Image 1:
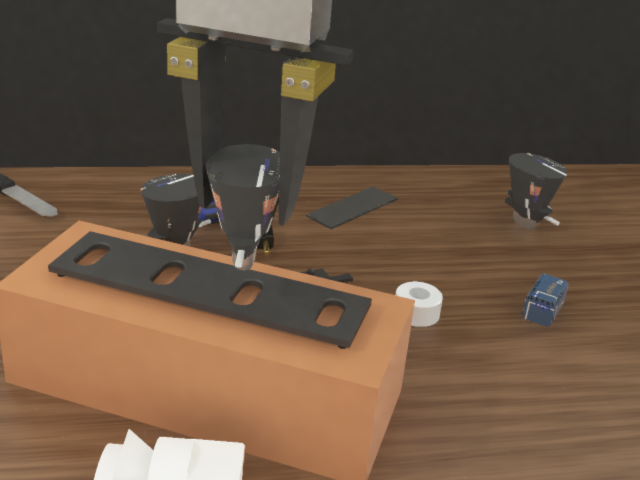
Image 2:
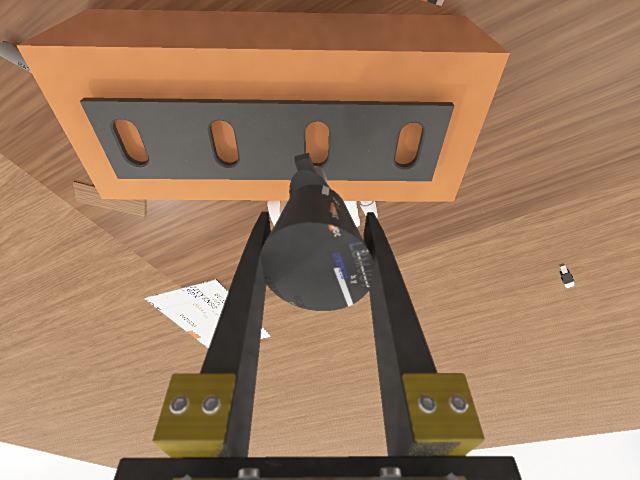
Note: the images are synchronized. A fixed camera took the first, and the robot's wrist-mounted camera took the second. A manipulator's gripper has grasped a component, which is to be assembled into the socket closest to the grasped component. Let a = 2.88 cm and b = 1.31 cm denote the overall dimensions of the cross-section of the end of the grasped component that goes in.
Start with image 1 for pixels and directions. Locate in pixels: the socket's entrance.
(247, 291)

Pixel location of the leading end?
(244, 260)

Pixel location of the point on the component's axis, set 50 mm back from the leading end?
(247, 184)

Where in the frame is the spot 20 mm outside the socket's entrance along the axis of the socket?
(248, 263)

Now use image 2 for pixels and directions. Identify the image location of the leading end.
(317, 183)

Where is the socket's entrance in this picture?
(317, 146)

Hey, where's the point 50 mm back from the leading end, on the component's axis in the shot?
(317, 251)

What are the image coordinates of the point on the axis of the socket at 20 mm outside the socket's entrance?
(317, 165)

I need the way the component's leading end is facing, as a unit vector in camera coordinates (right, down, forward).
[-0.01, -0.71, 0.70]

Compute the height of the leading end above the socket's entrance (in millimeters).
26.4 mm

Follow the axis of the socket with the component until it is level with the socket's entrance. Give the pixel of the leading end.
(317, 157)

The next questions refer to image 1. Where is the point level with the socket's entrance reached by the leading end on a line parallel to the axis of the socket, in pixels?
(243, 297)

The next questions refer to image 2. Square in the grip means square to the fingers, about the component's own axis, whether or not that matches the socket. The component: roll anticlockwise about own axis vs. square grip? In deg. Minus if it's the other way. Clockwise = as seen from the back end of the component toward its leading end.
16.3

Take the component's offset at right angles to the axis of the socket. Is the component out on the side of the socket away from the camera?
Yes

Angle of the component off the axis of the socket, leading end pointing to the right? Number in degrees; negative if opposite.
0.0

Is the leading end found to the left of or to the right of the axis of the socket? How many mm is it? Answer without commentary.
0.0 mm

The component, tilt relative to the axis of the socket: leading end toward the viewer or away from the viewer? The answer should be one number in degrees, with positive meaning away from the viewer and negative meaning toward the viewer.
0.0

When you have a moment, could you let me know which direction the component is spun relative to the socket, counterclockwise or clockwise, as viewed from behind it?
Counterclockwise

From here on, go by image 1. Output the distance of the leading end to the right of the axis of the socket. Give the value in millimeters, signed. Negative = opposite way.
-2.5

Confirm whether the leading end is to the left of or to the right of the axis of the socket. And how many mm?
Left, 2.5 mm
